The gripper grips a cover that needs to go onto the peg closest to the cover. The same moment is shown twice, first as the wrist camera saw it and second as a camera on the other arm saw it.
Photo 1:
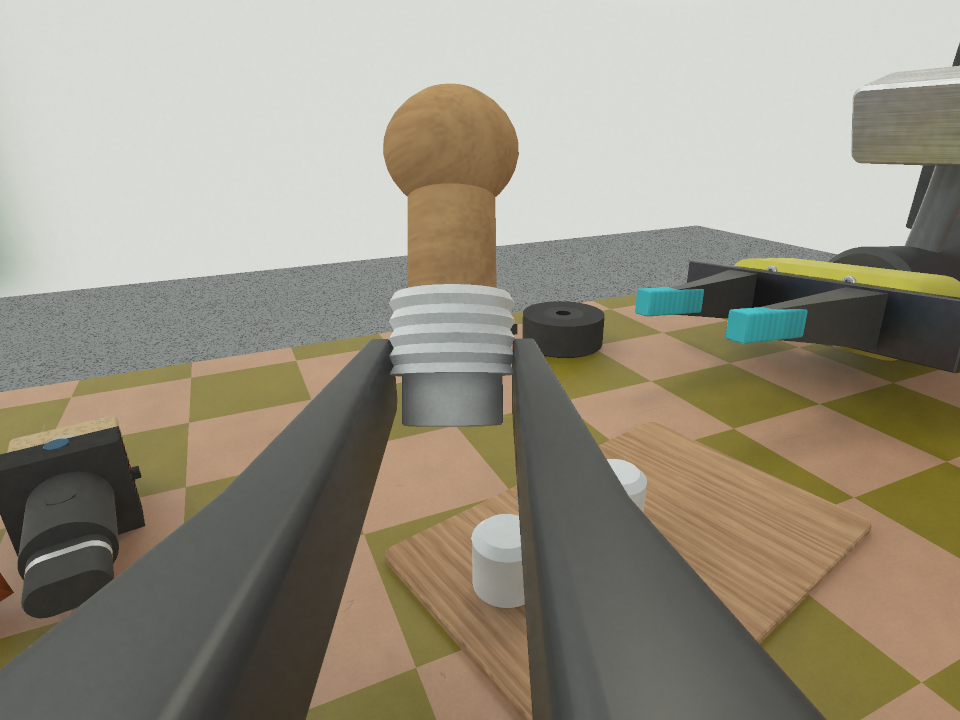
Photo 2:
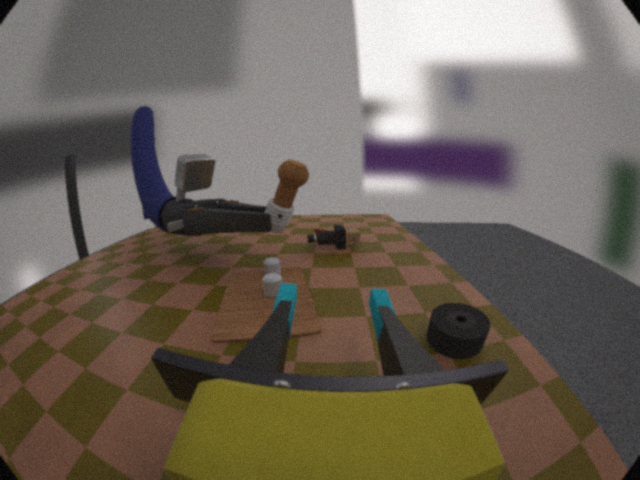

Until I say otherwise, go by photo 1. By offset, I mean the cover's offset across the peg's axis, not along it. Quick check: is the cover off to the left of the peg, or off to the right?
It's off to the left.
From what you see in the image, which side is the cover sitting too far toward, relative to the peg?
The left
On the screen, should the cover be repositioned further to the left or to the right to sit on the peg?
It should be repositioned further to the right.
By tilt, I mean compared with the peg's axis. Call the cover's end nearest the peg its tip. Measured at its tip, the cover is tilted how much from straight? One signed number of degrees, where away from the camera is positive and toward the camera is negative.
-27°
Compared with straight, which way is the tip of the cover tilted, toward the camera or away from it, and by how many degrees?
Toward the camera, 27°
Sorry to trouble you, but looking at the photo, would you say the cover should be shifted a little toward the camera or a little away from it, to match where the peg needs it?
away
